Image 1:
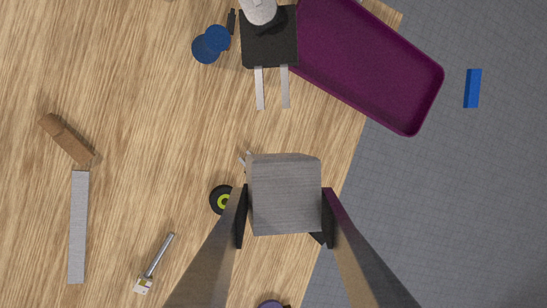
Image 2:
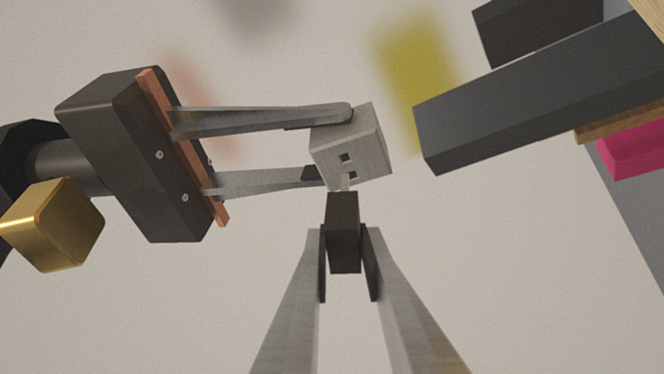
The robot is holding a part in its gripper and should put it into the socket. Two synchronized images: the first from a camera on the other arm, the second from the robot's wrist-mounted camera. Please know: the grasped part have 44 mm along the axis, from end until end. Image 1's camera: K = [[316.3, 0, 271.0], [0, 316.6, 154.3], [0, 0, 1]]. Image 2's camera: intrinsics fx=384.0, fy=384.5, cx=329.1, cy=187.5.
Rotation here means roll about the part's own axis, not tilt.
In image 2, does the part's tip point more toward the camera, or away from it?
Away
